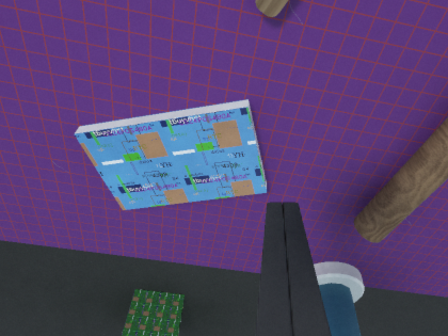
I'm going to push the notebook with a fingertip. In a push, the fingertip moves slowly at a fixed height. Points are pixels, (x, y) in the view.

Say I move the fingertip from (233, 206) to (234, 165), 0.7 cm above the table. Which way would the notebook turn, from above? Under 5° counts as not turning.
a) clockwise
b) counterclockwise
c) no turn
b
